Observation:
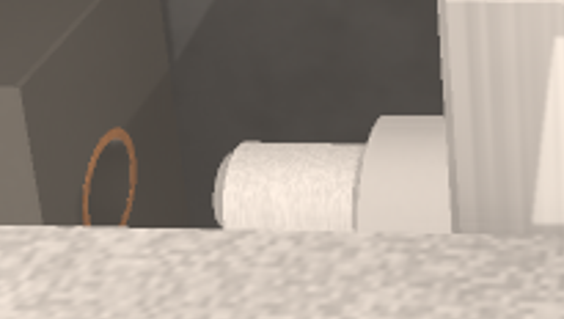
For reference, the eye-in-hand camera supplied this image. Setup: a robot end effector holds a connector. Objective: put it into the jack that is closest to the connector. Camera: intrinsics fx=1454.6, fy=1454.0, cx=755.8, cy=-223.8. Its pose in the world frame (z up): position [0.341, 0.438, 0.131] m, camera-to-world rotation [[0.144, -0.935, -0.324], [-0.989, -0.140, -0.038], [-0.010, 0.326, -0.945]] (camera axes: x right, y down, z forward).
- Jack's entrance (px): (110, 188)
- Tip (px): (225, 189)
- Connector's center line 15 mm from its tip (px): (389, 193)
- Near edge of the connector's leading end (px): (214, 189)
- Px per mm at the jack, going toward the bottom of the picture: 11.5
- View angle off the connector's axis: 71°
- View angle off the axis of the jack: 67°
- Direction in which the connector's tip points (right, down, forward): [-1.00, -0.02, 0.00]
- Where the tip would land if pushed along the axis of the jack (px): (110, 187)

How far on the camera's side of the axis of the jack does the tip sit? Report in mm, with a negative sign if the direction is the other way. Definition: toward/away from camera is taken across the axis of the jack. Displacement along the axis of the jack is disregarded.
-0.1

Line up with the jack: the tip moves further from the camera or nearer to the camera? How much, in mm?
0.1 mm nearer

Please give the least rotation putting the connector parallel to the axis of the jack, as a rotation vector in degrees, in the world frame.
[0, 0, 0]

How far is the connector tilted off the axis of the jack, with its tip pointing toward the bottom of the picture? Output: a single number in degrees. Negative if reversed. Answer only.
0

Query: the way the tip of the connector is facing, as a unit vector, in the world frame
[-0.13, 0.99, 0.00]

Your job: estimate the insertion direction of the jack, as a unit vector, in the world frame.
[-0.13, 0.99, 0.00]
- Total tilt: 0°
